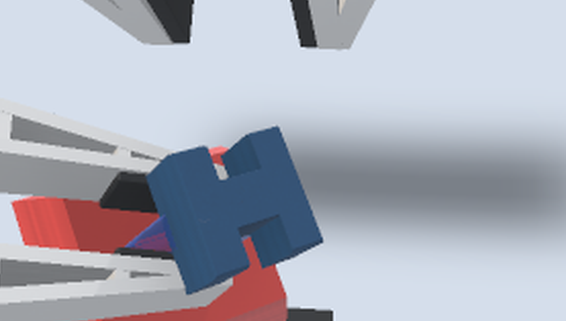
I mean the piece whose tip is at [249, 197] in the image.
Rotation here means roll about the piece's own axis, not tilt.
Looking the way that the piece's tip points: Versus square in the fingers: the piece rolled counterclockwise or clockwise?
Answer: Clockwise
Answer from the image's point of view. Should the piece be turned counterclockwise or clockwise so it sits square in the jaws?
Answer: Clockwise
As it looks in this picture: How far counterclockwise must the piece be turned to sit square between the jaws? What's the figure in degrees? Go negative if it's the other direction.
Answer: -22
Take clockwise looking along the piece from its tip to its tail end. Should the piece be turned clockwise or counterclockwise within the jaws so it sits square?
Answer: Clockwise
